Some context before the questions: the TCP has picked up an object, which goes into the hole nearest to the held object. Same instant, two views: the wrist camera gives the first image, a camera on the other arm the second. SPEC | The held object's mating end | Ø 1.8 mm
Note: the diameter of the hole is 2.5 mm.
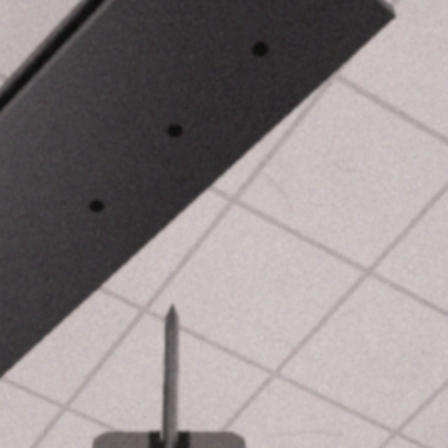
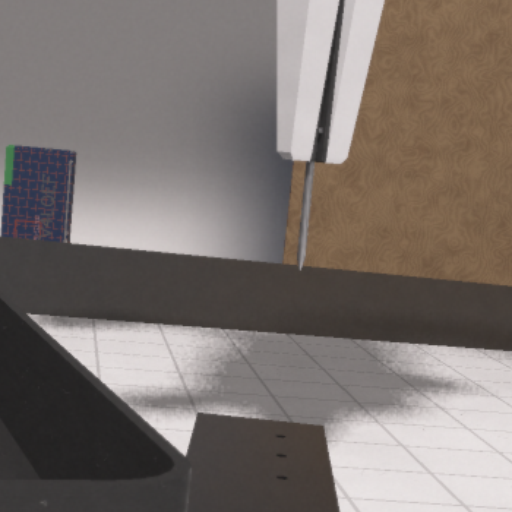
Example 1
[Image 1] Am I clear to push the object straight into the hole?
Yes. It's lined up and straight, so guide it straight in.
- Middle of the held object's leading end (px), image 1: [172, 304]
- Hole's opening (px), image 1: [174, 130]
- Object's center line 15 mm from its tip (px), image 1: [170, 386]
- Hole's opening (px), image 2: [281, 455]
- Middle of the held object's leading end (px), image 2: [299, 270]
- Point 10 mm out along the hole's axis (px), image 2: [286, 412]
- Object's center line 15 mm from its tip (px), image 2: [306, 201]
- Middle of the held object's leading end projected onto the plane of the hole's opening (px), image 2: [279, 455]
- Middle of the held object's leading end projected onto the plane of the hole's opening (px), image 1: [172, 128]
